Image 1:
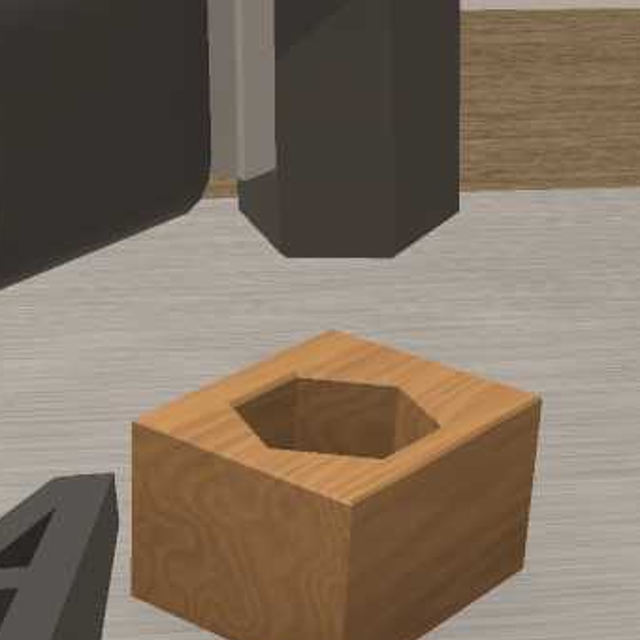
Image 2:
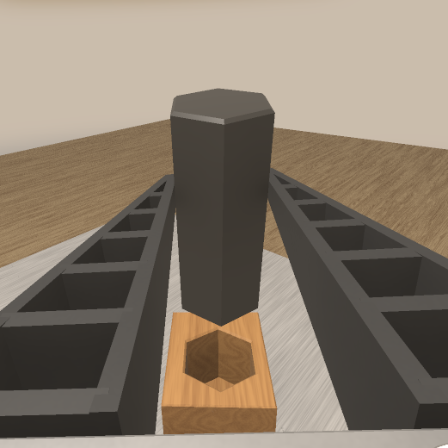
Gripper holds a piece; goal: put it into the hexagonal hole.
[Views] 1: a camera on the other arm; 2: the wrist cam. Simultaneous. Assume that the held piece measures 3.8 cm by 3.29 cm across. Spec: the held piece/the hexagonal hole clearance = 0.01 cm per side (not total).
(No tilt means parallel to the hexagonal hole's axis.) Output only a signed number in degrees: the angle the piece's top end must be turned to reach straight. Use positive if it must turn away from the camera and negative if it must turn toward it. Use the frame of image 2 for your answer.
9
